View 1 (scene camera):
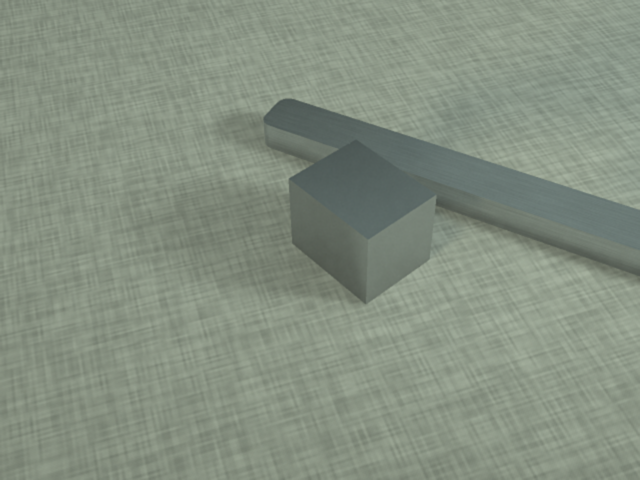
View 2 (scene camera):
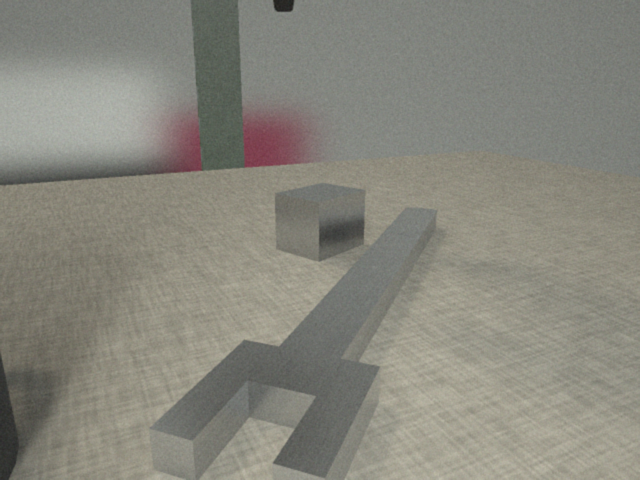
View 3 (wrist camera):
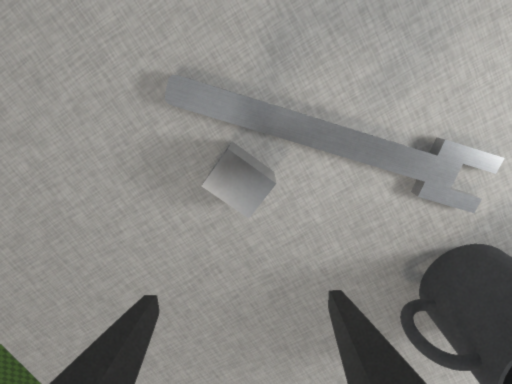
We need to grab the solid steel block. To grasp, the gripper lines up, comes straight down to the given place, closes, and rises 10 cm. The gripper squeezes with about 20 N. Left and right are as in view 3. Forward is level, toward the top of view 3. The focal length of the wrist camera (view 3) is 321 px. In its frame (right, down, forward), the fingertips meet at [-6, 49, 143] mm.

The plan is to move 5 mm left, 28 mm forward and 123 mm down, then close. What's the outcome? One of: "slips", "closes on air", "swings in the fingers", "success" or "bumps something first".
success
